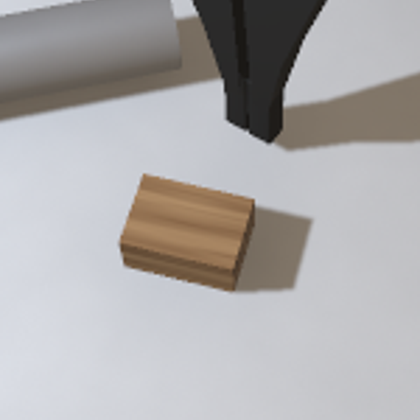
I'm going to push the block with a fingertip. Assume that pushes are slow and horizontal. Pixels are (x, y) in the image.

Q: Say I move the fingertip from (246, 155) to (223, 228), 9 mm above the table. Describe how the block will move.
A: It slides, and turns clockwise by about 25° (seen from above).
